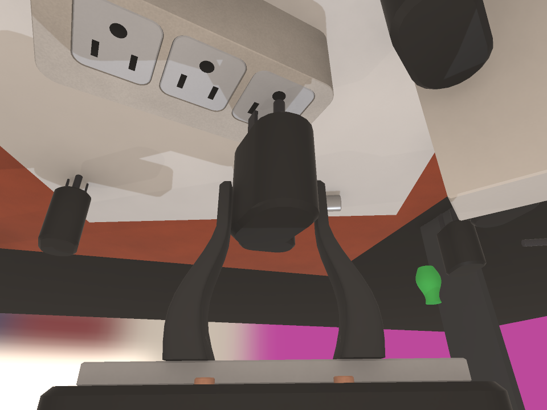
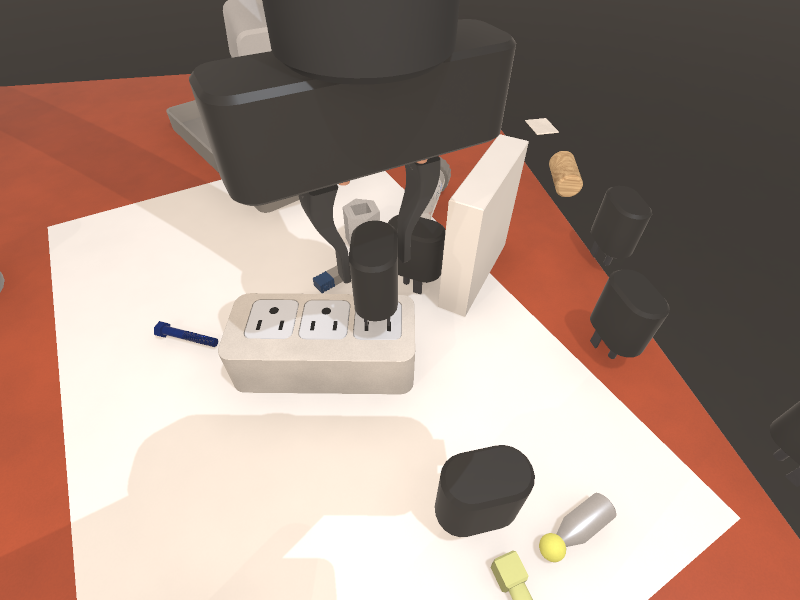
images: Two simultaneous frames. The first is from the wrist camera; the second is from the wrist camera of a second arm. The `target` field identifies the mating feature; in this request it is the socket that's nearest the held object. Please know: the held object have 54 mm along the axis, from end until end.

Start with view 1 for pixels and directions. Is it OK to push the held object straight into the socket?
Yes. It's lined up and straight, so push it straight in.
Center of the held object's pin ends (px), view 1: [272, 112]
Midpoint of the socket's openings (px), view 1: [272, 105]
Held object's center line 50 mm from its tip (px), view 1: [272, 219]
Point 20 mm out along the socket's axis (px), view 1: [272, 143]
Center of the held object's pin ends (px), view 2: [377, 315]
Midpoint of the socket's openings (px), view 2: [378, 319]
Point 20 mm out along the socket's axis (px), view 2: [377, 295]
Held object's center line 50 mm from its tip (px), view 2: [374, 248]
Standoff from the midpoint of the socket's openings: 3.6 mm
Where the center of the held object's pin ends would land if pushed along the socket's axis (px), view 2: [378, 319]
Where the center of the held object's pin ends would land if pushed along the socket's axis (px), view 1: [272, 105]
